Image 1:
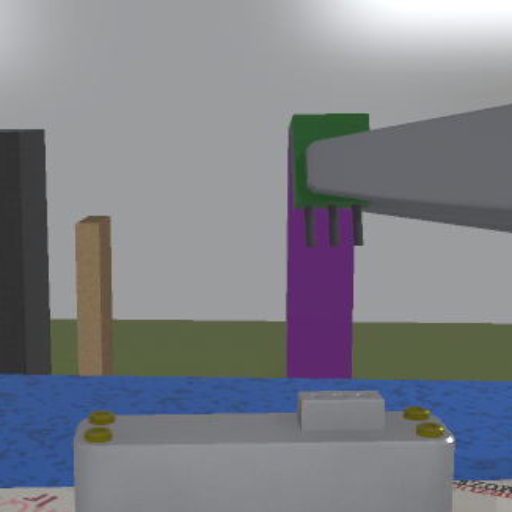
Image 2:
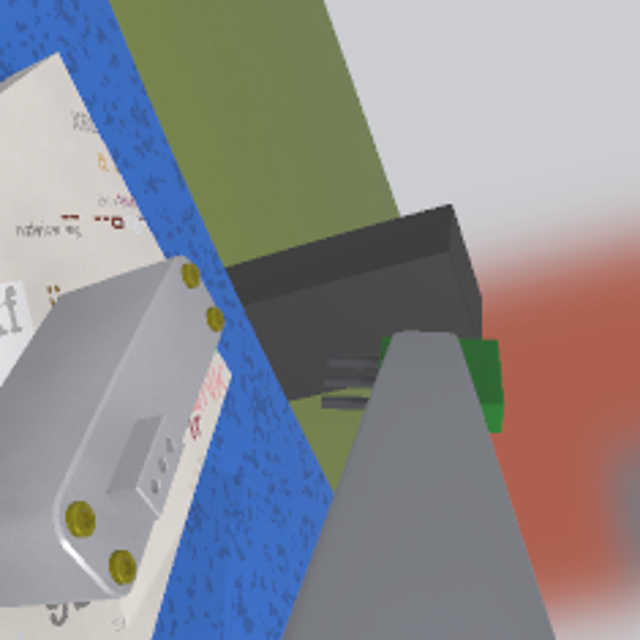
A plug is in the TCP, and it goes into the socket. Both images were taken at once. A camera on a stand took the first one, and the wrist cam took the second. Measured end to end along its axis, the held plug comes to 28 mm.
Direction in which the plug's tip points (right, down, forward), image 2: [-1.00, -0.02, 0.00]
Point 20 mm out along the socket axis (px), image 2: x=260, y=445
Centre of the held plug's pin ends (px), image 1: x=334, y=245
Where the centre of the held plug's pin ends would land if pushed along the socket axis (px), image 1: x=331, y=404
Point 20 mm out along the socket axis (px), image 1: x=342, y=307

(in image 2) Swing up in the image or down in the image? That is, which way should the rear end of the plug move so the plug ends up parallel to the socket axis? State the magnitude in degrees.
Up, 14 degrees

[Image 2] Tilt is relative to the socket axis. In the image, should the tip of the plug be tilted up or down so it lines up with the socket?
down
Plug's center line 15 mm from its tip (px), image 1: x=331, y=176

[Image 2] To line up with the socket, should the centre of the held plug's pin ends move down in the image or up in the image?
Down
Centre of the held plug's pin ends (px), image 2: x=325, y=381
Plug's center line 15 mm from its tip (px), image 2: x=419, y=383
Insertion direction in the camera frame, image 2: [-0.95, 0.23, 0.20]
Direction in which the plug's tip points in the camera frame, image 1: [0.03, 0.99, -0.15]

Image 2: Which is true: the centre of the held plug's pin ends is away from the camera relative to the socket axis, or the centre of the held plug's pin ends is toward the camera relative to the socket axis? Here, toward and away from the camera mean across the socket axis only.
Toward

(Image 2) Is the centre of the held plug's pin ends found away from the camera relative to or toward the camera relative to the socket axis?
Toward

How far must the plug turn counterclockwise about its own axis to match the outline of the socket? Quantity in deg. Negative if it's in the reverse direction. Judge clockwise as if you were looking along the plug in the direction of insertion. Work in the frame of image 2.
0
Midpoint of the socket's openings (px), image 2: x=163, y=464
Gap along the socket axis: 35 mm
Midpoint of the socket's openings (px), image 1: x=340, y=395

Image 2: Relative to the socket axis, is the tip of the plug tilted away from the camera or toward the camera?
Toward
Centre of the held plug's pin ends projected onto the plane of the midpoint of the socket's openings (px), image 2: x=146, y=422

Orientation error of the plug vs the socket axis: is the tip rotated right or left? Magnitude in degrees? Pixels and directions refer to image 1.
Right, 4 degrees

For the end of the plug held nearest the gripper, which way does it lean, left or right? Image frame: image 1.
left
